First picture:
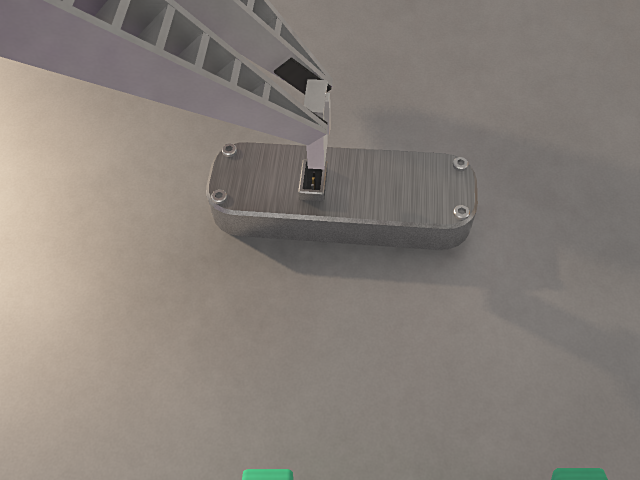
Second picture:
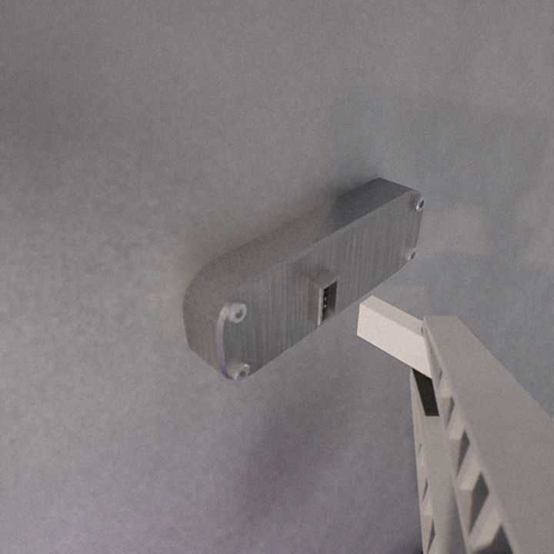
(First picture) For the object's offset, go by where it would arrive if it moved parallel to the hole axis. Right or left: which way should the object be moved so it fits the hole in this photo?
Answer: left
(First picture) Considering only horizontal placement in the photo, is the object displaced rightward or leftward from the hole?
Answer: It's displaced rightward.
